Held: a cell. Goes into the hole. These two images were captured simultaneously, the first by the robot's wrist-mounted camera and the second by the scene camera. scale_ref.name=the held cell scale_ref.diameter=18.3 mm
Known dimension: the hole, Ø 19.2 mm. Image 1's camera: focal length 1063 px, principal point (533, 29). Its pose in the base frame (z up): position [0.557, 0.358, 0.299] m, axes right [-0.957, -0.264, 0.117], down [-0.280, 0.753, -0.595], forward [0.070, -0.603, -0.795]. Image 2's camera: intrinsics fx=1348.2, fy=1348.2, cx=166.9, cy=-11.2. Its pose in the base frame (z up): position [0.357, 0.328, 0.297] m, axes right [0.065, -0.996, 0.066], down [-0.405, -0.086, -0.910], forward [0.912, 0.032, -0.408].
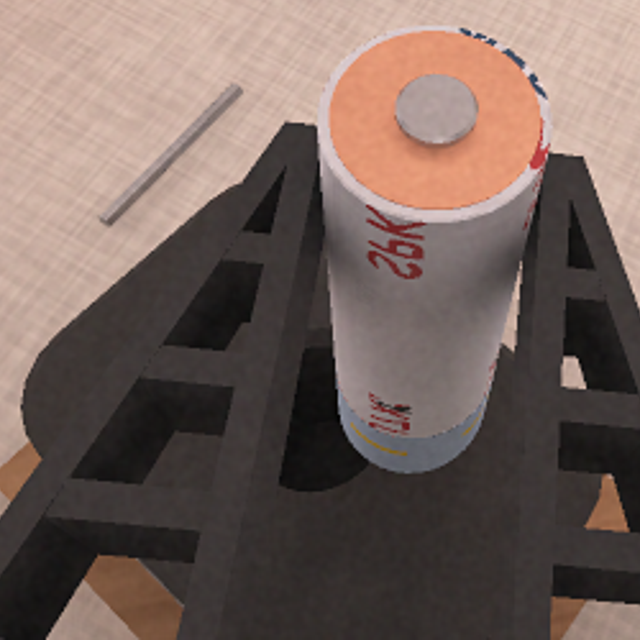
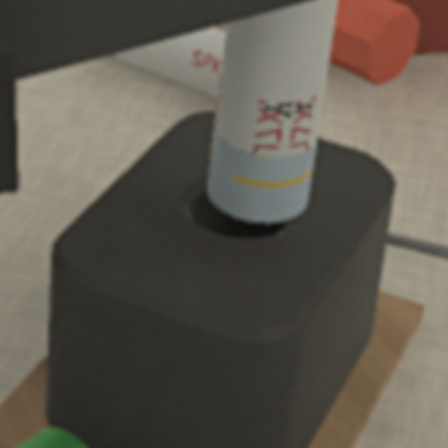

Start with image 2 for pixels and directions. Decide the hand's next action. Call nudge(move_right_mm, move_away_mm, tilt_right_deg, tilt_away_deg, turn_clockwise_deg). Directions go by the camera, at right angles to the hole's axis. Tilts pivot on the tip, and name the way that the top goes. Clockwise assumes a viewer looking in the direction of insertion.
nudge(-3.0, 12.3, -1, 0, 0)
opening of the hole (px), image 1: (315, 412)
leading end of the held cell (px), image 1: (412, 397)
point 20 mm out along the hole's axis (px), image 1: (308, 359)
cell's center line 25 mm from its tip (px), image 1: (419, 318)
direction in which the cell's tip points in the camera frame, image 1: [-0.12, 0.61, 0.78]
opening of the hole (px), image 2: (240, 204)
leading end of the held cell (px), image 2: (257, 195)
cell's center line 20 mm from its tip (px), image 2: (269, 99)
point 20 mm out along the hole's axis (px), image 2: (249, 114)
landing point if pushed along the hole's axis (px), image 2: (252, 242)
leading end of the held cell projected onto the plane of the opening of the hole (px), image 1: (410, 422)
